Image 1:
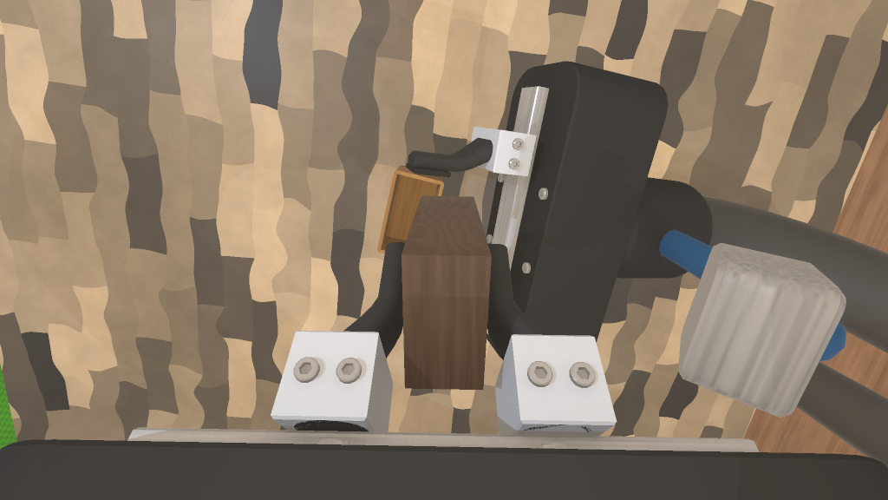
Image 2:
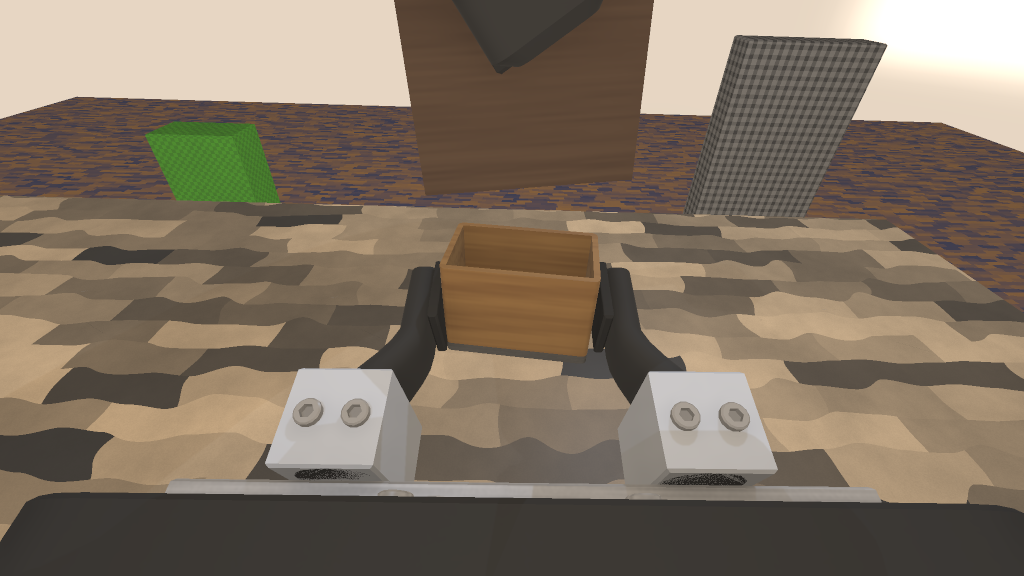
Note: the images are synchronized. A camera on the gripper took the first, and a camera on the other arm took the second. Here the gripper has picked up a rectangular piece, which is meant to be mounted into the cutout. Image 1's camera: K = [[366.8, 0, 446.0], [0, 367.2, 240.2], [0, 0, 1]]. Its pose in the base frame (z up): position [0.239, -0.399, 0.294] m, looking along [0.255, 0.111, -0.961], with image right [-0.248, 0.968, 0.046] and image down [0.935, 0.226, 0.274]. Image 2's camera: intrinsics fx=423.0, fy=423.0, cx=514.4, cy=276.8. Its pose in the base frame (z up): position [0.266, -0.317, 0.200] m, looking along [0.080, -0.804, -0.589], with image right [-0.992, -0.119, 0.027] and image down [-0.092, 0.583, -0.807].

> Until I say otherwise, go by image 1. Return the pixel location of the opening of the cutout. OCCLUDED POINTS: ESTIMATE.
(410, 217)

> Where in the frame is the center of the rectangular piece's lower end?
(446, 241)

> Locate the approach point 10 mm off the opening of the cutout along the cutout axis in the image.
(408, 223)

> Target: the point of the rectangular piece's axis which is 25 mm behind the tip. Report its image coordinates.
(446, 271)

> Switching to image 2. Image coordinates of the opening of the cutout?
(523, 249)

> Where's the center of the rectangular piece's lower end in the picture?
(523, 168)

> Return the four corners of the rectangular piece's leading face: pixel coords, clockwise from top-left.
(431, 159), (600, 147), (632, 179), (425, 195)

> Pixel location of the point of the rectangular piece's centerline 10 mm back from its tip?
(521, 106)

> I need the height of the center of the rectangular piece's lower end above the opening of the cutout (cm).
2.52

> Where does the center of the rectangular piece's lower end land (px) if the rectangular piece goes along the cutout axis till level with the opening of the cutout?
(518, 286)

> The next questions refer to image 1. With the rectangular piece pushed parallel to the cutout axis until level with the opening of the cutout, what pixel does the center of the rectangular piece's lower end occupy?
(443, 224)

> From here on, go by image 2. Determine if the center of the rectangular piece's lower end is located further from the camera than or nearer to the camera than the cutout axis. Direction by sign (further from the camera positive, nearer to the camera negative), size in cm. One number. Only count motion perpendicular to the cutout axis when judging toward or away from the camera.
-1.40

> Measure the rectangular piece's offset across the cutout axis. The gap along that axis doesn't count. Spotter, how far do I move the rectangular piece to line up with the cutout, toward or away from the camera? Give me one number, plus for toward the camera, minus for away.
-14.0 mm

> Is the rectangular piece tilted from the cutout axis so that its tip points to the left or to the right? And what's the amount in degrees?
4° right

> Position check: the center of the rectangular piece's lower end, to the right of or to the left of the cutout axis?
left

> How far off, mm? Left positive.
0.7 mm

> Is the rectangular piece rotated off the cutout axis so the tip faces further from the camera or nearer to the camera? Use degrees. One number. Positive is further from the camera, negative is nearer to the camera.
-3

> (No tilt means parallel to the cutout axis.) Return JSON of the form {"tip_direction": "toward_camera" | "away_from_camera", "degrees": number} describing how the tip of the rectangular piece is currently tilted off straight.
{"tip_direction": "toward_camera", "degrees": 3}

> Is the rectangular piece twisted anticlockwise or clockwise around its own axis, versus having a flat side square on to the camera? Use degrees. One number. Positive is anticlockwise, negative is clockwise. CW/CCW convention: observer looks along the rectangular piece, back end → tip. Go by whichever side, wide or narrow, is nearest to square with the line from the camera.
+7

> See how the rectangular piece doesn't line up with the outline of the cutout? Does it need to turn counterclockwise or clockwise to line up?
clockwise
